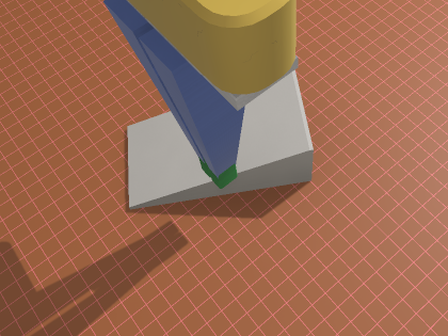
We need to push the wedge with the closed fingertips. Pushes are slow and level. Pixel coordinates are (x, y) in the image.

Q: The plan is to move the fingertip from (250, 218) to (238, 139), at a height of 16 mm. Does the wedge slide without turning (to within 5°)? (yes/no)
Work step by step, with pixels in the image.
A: In the image, it goes mostly up.
The center of mass is at (239, 139).
The push's line passes through the center of mass.
Pushing up, through the center of mass, slides it with almost no turn.
Answer: yes
